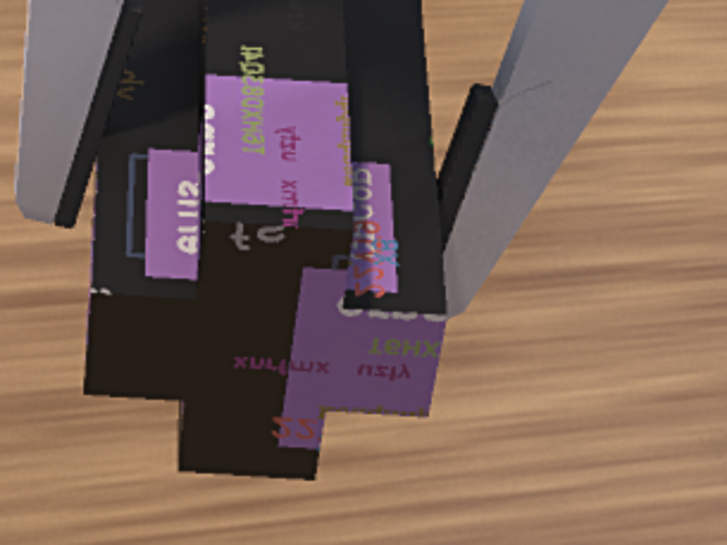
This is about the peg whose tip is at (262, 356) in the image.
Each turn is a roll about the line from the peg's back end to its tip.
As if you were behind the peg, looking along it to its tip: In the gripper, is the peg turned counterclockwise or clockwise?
Clockwise
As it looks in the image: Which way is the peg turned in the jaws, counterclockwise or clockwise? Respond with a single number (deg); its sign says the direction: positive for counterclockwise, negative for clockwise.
13
